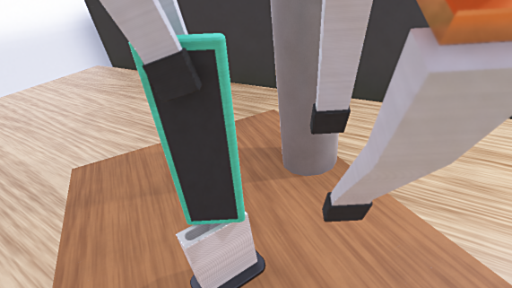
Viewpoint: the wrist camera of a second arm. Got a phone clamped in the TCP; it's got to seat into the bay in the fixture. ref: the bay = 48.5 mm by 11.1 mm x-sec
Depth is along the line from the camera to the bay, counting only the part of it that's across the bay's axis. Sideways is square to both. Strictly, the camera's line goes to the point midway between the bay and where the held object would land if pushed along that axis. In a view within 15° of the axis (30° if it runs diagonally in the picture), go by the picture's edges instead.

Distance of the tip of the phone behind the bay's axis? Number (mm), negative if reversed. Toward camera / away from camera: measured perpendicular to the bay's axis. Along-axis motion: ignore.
1
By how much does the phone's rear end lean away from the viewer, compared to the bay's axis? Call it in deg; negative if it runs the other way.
-3.5
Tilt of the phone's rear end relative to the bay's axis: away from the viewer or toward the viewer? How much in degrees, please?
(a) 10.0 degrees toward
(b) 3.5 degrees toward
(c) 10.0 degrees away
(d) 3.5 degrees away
b
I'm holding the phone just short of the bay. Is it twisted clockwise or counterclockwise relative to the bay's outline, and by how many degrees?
Clockwise, 33.4 degrees.
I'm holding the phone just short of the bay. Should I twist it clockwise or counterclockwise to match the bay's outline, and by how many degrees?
Counterclockwise, 33.4 degrees.
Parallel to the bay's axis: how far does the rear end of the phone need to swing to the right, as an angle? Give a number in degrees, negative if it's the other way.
-3.6
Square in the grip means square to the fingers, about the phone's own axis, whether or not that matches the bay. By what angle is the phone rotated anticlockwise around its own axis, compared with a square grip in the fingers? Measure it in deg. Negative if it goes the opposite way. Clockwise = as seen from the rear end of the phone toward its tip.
1.4
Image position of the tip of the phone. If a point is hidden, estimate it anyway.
(216, 219)
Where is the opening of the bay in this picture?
(212, 223)
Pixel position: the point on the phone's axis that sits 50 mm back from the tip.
(205, 170)
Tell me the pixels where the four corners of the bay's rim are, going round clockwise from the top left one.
(182, 234), (234, 206), (240, 213), (188, 242)
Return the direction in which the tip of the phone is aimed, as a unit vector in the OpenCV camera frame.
[0.03, 0.73, 0.68]
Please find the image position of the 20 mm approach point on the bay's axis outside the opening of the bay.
(206, 205)
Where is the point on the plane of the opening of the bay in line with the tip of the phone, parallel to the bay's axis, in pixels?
(216, 221)
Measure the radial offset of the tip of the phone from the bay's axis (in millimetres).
4 mm
